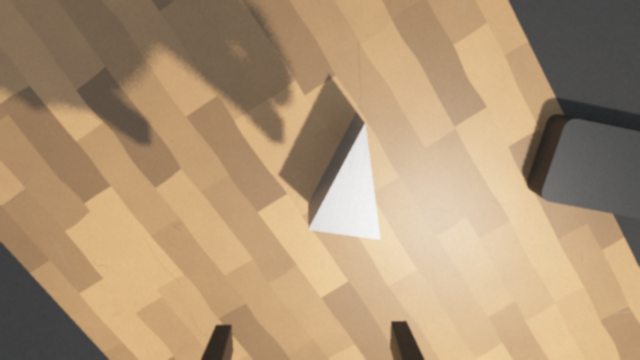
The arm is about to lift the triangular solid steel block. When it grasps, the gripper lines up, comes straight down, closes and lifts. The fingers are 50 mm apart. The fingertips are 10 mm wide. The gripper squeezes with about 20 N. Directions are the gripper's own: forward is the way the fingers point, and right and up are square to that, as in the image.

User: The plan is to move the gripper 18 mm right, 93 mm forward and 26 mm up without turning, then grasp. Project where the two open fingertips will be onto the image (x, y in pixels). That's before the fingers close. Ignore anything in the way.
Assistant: (295, 177) and (396, 176)

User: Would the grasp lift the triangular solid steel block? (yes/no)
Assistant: yes
